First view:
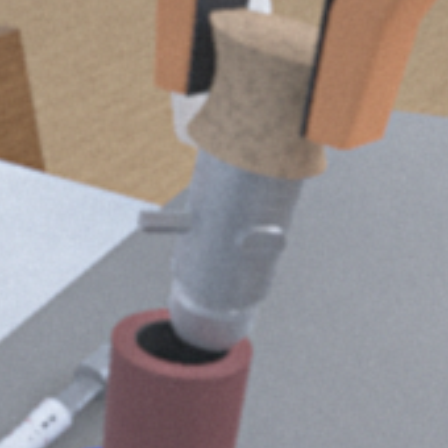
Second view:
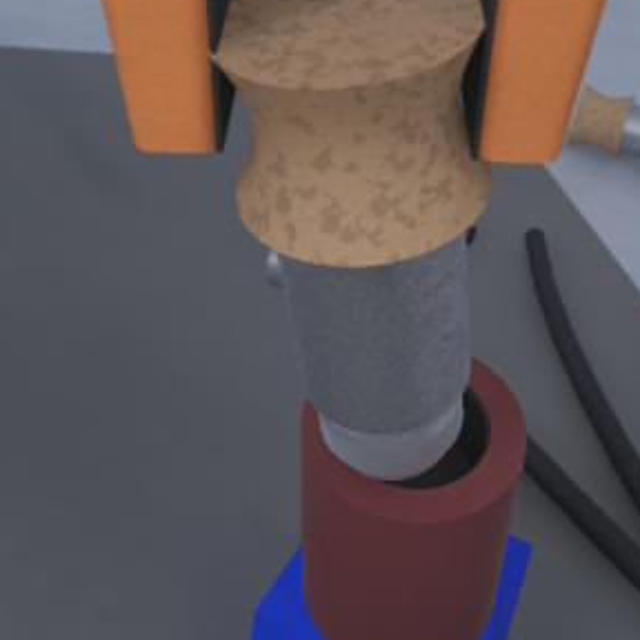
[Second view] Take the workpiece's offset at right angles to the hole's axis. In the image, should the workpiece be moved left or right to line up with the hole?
Right
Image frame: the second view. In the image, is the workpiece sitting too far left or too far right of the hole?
Left
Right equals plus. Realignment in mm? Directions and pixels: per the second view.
2.6 mm
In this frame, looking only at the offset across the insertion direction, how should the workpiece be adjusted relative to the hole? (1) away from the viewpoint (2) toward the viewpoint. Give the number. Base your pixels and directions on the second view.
1
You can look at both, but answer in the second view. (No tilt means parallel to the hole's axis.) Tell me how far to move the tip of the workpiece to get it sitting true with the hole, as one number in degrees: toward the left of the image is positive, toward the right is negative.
7.2°
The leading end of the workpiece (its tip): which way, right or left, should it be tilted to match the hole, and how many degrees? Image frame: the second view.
Left, 7.2°
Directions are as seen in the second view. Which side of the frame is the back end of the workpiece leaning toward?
Left
